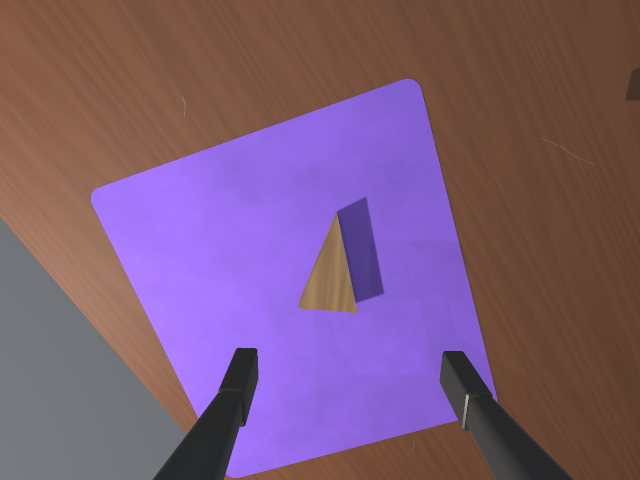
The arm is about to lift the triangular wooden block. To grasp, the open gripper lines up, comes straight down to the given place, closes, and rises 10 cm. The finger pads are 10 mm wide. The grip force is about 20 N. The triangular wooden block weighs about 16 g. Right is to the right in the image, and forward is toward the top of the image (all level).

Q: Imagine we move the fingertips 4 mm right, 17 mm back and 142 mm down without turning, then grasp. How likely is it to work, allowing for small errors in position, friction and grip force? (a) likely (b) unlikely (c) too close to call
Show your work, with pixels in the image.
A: Open fingertips: (297, 272) and (384, 273)
Their height above the table: 4 mm
Way in: clear.
The fingers overlap it by 13 mm from their tips.
Width at the pads: 31 mm
Once gripped, the pads press on it about 15° from head-on.
Weight: about 16 g
Center of mass: (330, 276), 1 mm horizontally from the middle of where it's gripped
The pads can hold that.
Answer: a

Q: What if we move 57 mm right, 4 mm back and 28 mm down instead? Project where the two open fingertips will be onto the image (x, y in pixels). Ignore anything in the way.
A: (401, 334) and (551, 336)

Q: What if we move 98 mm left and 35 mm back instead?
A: (9, 443) and (177, 446)
